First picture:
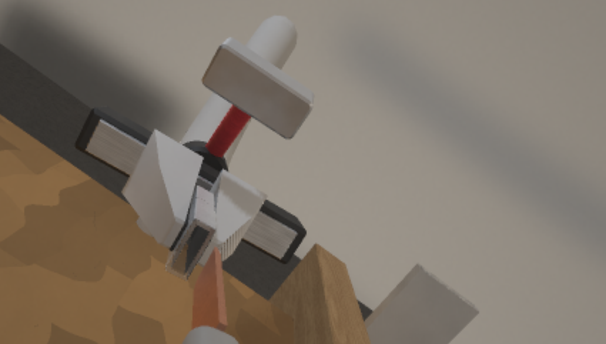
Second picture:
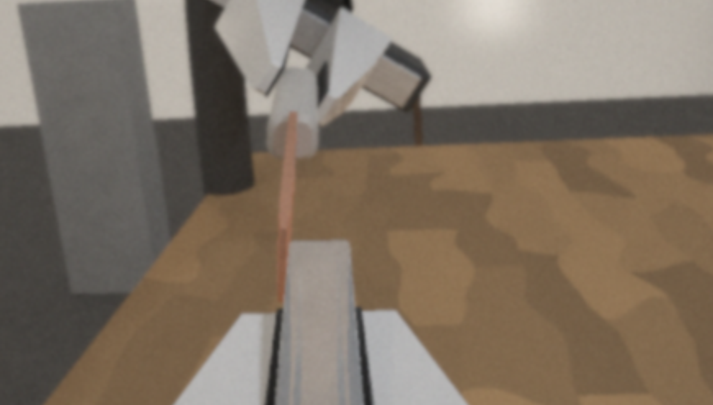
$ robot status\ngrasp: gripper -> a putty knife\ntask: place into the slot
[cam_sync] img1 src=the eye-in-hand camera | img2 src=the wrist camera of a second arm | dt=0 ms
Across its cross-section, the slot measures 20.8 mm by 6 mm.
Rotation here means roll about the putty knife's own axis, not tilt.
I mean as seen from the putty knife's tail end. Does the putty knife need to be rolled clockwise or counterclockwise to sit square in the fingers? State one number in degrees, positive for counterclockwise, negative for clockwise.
27.3
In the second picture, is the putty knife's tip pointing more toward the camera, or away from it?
Toward
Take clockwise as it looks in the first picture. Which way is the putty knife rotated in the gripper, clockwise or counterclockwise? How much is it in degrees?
Clockwise, 27.3°
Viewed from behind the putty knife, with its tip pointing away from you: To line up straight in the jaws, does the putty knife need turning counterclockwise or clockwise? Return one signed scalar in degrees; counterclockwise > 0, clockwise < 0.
27.3
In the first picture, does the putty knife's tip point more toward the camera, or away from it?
Away
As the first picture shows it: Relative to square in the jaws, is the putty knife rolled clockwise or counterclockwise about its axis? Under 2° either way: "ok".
Clockwise
